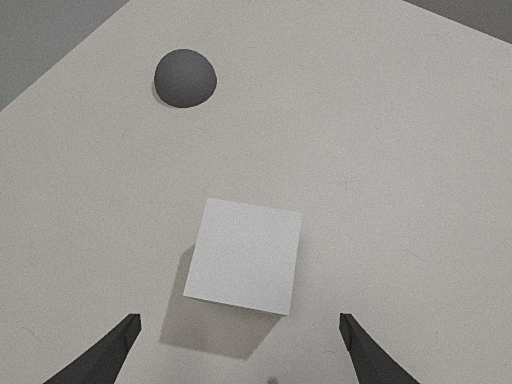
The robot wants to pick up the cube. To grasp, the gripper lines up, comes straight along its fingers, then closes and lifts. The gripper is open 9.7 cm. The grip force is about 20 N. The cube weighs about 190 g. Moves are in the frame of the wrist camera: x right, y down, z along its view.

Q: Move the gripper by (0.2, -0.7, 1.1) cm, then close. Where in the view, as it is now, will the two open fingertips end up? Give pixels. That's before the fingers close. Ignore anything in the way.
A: (152, 299) and (336, 299)

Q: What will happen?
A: The fingers miss it, and close on air.
